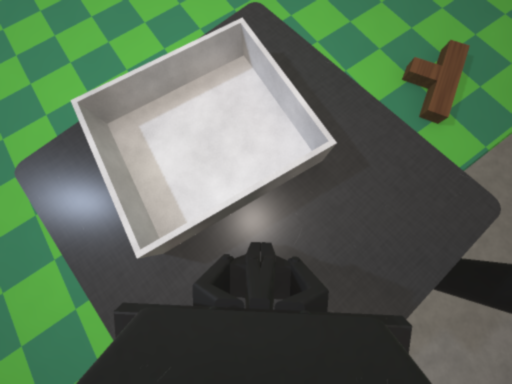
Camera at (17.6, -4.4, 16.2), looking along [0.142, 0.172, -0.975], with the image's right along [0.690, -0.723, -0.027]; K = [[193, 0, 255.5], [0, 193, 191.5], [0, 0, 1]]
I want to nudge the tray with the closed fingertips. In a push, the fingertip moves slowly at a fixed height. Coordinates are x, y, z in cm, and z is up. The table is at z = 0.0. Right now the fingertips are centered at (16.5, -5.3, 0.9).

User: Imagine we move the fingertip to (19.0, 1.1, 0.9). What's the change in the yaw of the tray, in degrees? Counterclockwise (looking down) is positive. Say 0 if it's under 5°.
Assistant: 0
